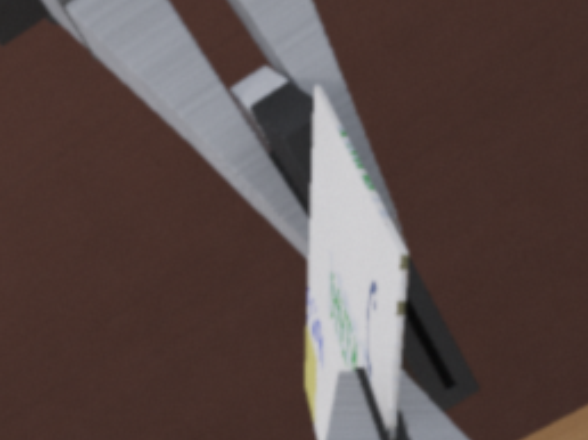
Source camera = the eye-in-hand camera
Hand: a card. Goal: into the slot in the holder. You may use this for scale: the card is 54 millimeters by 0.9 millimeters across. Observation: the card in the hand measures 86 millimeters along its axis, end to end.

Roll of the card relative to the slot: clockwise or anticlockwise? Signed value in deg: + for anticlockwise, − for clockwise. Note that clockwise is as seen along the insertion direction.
-31
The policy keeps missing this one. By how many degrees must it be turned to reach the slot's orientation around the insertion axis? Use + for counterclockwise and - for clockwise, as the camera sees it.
31°
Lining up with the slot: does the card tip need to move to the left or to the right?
Right
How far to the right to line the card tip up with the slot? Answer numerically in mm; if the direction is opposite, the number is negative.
15
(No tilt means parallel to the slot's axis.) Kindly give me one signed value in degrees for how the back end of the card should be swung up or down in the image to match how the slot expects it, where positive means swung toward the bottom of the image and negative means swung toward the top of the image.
-4°
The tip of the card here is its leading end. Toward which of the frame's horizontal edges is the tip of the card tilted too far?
Toward the top edge
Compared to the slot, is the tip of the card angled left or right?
Right.
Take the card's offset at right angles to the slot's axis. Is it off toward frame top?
Yes
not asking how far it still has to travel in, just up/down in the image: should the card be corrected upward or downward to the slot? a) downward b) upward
a
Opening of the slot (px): (387, 271)
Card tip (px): (312, 243)
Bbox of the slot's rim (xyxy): [311, 139, 455, 389]
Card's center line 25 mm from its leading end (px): (328, 293)
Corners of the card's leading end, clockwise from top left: (314, 93), (319, 93), (310, 376), (305, 376)
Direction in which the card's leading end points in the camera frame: [-0.06, -0.49, 0.87]
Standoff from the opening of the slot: 4 mm
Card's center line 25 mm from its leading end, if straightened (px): (345, 283)
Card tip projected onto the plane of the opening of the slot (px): (307, 238)
